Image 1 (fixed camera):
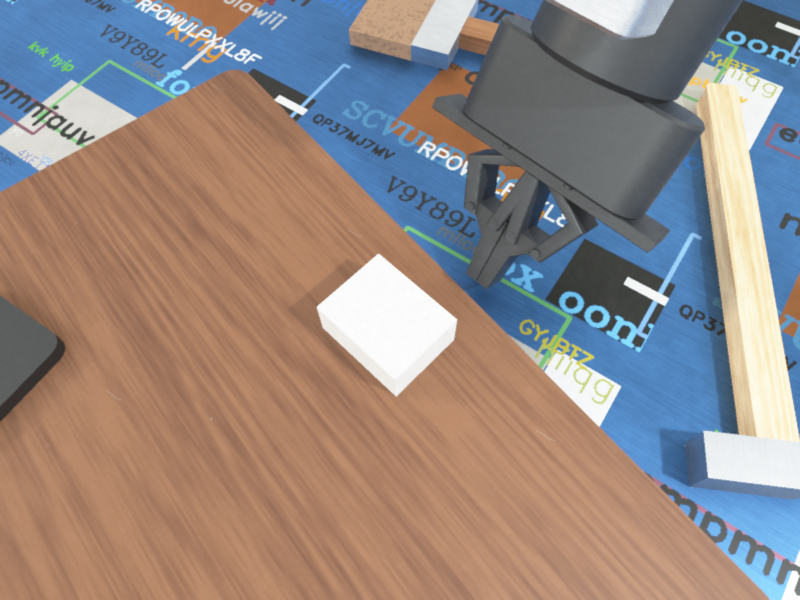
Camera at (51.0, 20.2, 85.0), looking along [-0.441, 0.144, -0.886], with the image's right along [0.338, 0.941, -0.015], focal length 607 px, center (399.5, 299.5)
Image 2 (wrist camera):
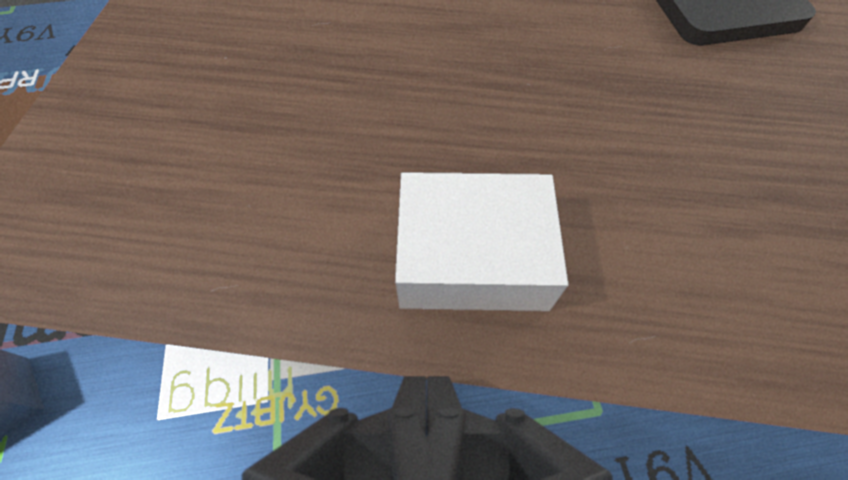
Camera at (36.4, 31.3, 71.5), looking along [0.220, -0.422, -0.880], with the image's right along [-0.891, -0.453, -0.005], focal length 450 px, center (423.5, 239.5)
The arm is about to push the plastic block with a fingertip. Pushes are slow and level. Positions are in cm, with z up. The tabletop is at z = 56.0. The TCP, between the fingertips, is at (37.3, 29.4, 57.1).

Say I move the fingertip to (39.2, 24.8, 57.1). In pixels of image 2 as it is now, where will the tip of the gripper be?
(438, 258)

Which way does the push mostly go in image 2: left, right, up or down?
up

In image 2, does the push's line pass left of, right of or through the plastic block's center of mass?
Left of it

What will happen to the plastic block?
It slides, and turns clockwise by about 20° (seen from above).

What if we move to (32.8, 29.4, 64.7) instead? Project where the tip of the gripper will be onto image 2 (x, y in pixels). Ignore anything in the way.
(732, 475)

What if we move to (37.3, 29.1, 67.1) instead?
(439, 235)

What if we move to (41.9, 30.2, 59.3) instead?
(265, 340)
